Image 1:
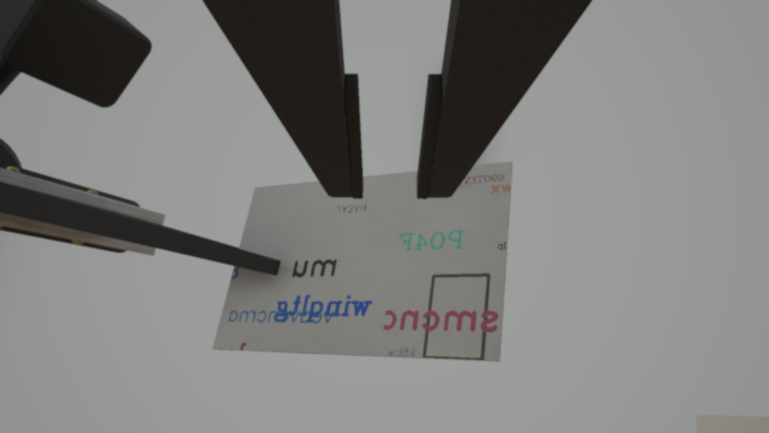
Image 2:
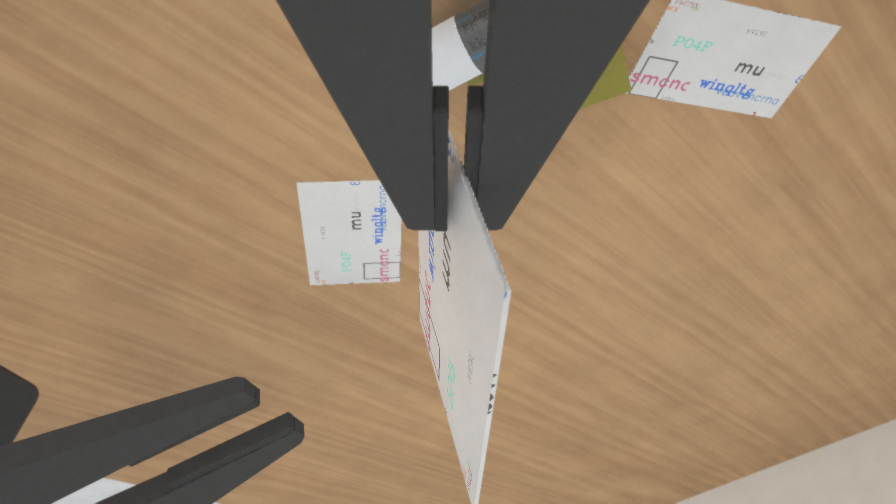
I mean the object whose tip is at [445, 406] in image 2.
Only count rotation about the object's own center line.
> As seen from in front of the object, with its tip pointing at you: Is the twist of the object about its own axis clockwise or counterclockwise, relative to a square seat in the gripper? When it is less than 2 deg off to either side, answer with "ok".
clockwise
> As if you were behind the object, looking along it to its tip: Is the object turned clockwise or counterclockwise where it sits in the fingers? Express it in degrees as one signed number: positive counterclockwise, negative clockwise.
14
